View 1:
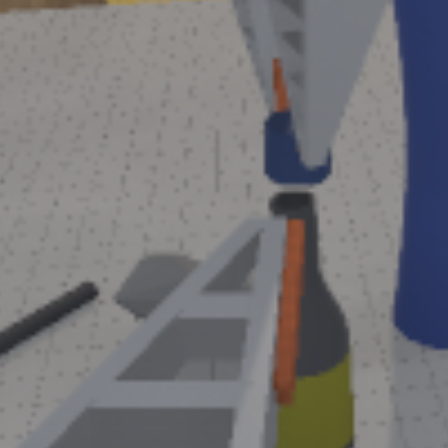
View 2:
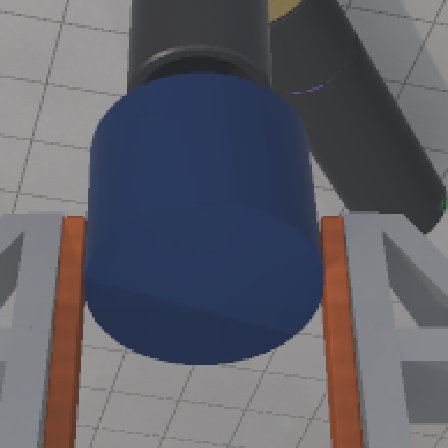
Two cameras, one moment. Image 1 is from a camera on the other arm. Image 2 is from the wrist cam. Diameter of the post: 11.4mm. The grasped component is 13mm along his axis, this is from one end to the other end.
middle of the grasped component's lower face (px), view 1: [297, 172]
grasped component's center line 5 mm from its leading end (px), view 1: [298, 153]
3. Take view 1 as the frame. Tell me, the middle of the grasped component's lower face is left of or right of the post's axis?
right
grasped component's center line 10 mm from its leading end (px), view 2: [203, 253]
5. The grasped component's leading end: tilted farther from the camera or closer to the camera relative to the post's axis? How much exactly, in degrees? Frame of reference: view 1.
0.0°
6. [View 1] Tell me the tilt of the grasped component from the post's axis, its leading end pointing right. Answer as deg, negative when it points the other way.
-5.3
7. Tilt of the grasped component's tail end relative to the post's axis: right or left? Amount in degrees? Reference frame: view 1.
right, 5.3°
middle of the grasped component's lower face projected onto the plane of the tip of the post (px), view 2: [199, 84]
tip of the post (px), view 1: [292, 199]
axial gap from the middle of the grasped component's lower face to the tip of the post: 7 mm
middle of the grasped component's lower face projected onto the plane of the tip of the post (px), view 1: [299, 198]
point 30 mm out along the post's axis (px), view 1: [285, 85]
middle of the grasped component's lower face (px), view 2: [199, 153]
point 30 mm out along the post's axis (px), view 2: [198, 441]
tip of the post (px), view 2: [199, 98]
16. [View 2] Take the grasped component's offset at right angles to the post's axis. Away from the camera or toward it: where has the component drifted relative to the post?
Toward it
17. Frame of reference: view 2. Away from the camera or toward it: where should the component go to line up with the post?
Away from it
